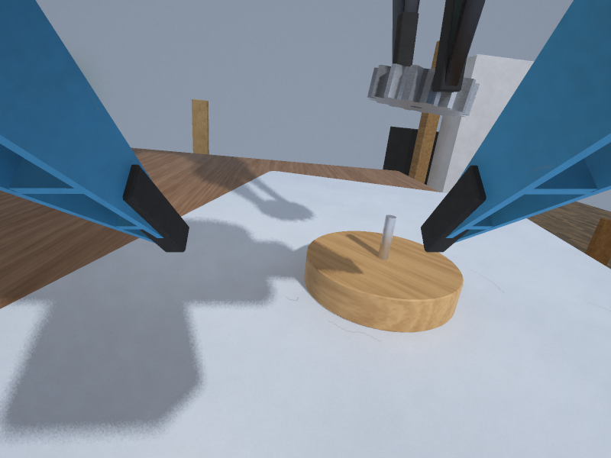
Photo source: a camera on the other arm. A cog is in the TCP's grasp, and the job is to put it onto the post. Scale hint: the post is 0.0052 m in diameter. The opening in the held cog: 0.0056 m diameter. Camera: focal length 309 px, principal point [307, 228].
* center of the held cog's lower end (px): [415, 107]
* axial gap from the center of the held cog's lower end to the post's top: 50.6 mm
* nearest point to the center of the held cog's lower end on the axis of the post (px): [413, 106]
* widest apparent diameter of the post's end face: 11 px
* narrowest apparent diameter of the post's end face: 3 px
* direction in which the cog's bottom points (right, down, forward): [-0.19, 0.93, 0.33]

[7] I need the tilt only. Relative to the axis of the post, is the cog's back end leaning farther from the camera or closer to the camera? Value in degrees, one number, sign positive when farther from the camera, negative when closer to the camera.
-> 2.2

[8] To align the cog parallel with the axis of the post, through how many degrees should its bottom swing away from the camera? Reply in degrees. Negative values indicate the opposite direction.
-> 2.2
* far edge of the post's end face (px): [391, 215]
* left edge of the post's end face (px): [385, 215]
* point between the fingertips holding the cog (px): [418, 95]
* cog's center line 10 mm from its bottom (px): [423, 82]
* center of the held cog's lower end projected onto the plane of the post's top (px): [393, 216]
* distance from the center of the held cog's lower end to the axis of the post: 1.4 mm
